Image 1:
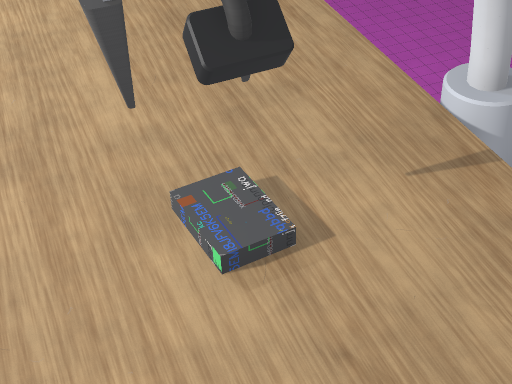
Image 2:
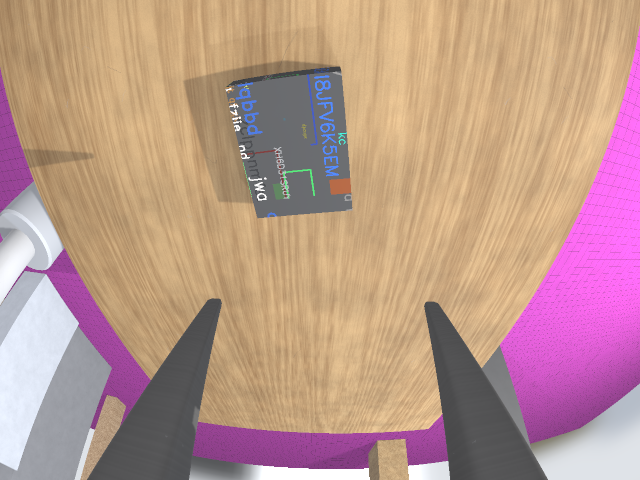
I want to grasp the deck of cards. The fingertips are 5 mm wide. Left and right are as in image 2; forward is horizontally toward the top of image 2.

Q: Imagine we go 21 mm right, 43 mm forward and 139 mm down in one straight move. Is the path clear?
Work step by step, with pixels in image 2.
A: Path of the gripper's tip: [323, 304] to [355, 106]
Height above the table: 126 mm to -12 mm
After 114 mm, a finger hits the deck of cards at [279, 131].
Answer: No
